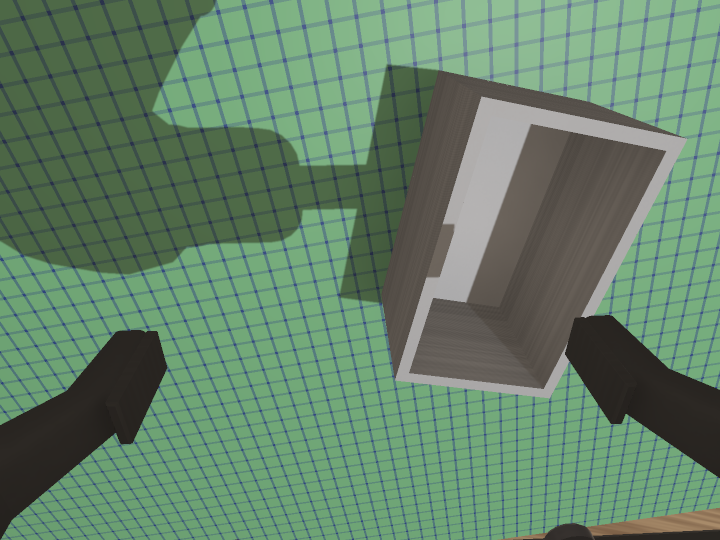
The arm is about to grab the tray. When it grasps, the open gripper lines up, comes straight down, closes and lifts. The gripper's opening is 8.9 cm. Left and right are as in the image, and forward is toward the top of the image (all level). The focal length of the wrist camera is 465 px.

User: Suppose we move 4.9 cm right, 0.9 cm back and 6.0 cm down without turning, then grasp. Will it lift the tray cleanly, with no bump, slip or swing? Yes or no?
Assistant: Yes

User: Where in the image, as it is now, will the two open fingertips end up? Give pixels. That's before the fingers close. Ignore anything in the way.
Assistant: [372, 252] and [627, 246]

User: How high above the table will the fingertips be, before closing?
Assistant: 3.5 cm

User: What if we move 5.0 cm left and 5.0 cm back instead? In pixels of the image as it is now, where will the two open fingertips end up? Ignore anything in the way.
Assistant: [9, 503] and [345, 488]

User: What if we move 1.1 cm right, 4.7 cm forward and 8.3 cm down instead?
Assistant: [248, 67] and [522, 65]

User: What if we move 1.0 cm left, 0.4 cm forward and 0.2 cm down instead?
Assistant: [112, 330] and [524, 317]

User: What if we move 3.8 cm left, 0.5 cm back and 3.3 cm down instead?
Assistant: [68, 290] and [385, 281]

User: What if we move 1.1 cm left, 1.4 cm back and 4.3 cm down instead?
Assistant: [180, 295] and [465, 287]

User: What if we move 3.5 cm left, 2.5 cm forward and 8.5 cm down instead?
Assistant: [123, 138] and [380, 133]

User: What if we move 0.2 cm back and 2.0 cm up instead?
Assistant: [131, 426] and [613, 407]
